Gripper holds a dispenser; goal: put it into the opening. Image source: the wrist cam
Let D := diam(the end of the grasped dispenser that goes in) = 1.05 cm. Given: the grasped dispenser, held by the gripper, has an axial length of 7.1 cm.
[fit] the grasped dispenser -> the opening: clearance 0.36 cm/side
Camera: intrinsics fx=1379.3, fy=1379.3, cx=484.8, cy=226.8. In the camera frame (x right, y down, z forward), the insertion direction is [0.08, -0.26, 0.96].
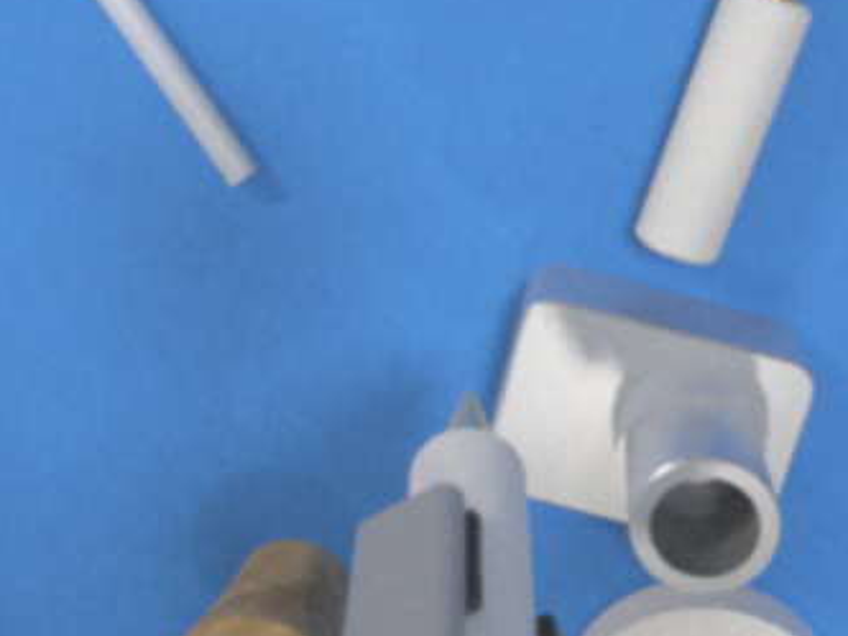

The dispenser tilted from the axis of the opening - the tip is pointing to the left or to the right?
left
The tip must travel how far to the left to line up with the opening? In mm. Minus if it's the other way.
-37.0
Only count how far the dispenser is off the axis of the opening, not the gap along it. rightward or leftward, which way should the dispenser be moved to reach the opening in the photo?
rightward
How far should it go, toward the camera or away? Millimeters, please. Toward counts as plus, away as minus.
-22.1 mm
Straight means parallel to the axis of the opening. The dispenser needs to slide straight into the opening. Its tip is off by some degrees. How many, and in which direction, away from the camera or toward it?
8 degrees, toward the camera.
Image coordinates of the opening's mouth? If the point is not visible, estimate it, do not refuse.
[705, 527]
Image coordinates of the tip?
[468, 397]
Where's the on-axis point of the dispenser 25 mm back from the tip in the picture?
[468, 489]
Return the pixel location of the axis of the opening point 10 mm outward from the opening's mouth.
[710, 559]
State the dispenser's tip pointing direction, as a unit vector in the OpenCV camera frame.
[-0.01, -0.40, 0.92]
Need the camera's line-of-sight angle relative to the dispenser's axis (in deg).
30
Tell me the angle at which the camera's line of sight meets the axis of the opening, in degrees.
28
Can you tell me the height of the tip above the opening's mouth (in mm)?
2.1
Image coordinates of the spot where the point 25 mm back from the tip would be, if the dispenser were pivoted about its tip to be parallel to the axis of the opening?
[452, 466]
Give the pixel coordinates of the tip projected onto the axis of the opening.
[706, 534]
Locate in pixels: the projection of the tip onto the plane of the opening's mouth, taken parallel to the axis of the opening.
[470, 391]
